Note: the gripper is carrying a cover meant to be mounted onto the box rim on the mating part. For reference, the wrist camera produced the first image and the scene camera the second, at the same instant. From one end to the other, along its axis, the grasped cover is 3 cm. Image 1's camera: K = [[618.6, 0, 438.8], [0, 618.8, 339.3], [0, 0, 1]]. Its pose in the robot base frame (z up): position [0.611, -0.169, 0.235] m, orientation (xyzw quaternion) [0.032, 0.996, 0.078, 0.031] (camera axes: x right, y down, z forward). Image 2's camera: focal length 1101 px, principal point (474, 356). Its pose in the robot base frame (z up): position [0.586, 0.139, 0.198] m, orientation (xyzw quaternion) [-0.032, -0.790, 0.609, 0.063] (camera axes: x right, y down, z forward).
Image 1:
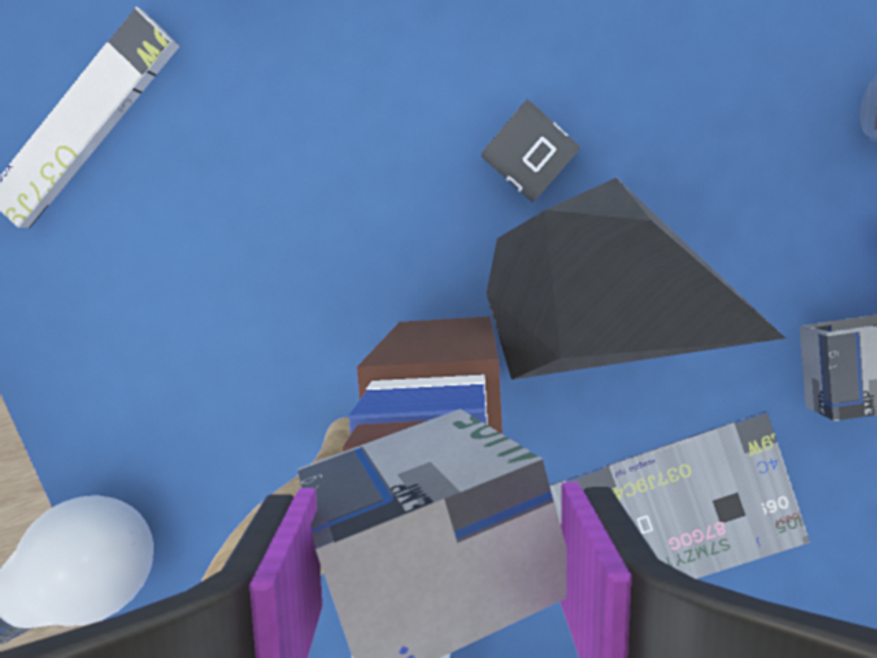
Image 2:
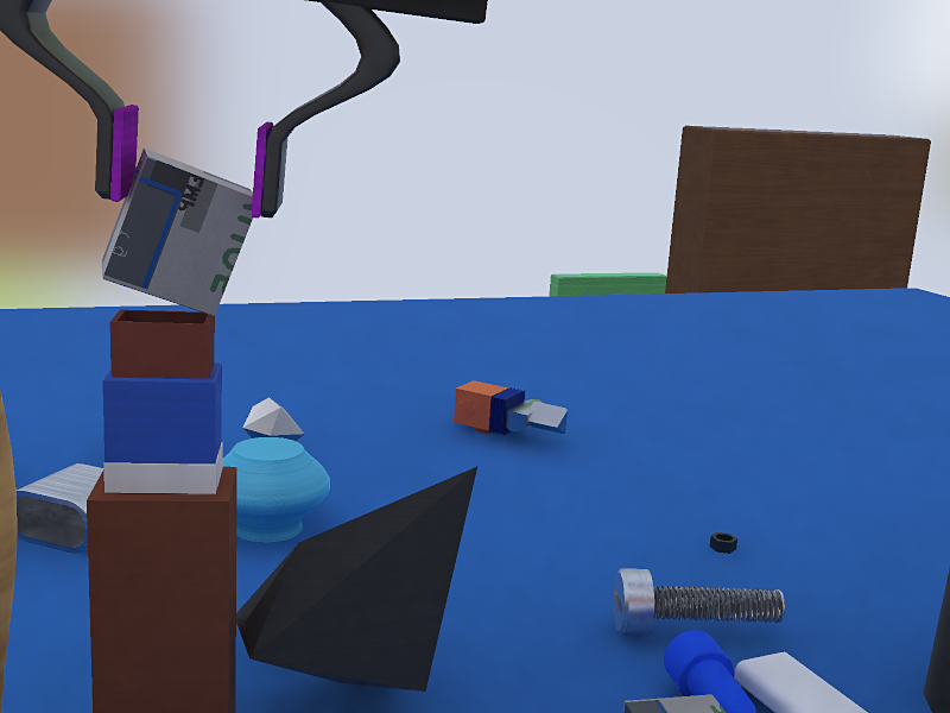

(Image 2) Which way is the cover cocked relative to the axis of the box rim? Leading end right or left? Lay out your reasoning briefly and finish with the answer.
Leading end at (157, 289)
30 mm back along its center line: (201, 174)
If it were straight, that would be at (155, 164)
The difference has a component of 45.4 px right
At about 4.37 px/mm, that's 45.4 / 4.37 = 10.4 mm
Its back end leans asin(10.4 / 30) = 20° that way, so its leading end points left
Answer: left
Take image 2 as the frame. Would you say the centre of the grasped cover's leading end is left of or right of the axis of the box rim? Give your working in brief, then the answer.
Leading end at (157, 289), box rim at (163, 317)
Gap along the axis ≈ 6.4 mm
Pushed straight on, it lands at (157, 315)
Its miss has a component of 6.3 px left
Scale that way ≈ 4.27 px/mm
Offset = 6.3 / 4.27 = 1.5 mm
Answer: left
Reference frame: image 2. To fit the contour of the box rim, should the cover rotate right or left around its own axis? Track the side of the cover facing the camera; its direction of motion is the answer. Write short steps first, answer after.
Across its leading end, its midline runs from (101, 270) to (210, 307)
Matched to the box rim, that would run from (102, 268) to (210, 310)
So it's rolled about 12° right
Answer: left
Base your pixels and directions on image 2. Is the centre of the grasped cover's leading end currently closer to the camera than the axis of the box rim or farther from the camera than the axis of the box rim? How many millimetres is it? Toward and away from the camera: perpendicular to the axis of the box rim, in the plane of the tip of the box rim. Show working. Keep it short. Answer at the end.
Image 2: leading end at (157, 289), box rim at (163, 317)
Image 1: leading end at (397, 488), box rim at (412, 481)
Let g be the gap along the axis, d the offset away from image 2's camera, and s the offset to the right in image 2
s ≈ -1.5 mm
In image 2 it looks 6.6 mm out along the axis: 0.97 g + 0.22 d = 6.6
In image 1 it looks 1.6 mm out along the axis: 0.39 g - 0.83 d - 0.41 s = 1.6
Solving: g = 6.4 mm, d = 1.8 mm
Answer: farther, 1.8 mm
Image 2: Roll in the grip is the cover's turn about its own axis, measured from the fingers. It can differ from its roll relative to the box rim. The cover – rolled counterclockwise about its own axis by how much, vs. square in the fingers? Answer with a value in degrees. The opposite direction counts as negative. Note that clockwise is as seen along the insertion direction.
15
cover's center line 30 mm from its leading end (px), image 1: (455, 572)
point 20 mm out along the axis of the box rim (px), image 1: (397, 537)
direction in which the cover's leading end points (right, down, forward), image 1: [-0.29, -0.09, 0.95]
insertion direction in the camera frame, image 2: [-0.06, 0.97, 0.25]
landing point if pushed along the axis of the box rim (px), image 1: (401, 473)
